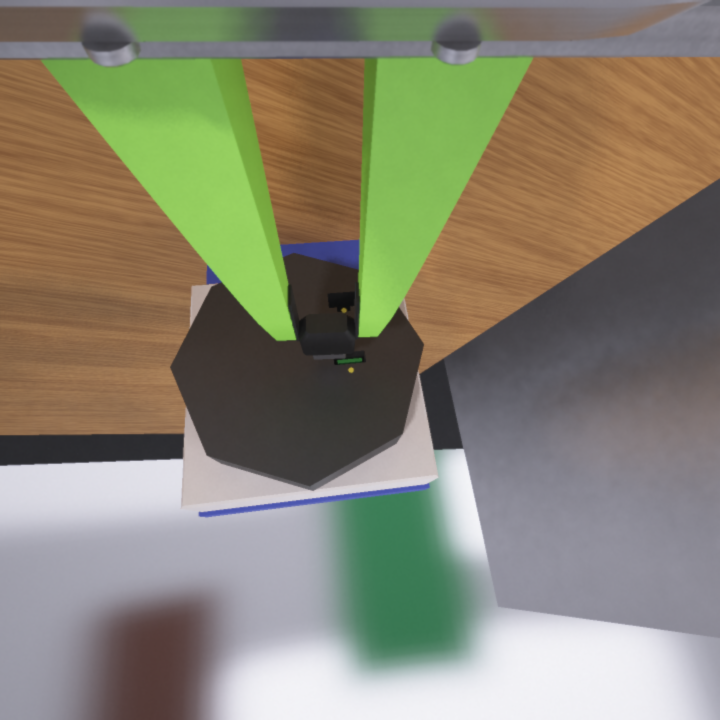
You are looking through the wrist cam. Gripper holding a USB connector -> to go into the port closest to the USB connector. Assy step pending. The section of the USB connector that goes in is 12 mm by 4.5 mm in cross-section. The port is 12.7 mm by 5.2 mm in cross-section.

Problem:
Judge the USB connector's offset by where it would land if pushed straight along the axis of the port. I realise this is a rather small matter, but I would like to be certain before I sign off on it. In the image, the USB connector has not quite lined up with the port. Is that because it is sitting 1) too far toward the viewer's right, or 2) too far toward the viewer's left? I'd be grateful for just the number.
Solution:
2
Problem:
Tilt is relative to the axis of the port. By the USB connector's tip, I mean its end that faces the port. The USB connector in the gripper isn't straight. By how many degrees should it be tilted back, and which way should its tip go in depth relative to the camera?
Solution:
6°, tip toward the camera
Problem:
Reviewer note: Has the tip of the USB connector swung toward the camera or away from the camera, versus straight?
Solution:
The tip has swung 6° away from the camera.
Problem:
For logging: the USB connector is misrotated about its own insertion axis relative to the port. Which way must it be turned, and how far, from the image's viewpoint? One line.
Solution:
counterclockwise 3 degrees
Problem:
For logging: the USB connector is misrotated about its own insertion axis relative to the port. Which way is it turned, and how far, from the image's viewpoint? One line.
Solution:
clockwise 3 degrees
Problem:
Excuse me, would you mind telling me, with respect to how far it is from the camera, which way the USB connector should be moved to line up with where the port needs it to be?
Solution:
Farther from the camera
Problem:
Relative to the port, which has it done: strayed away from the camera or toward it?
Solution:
toward
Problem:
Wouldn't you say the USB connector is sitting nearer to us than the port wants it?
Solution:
Yes
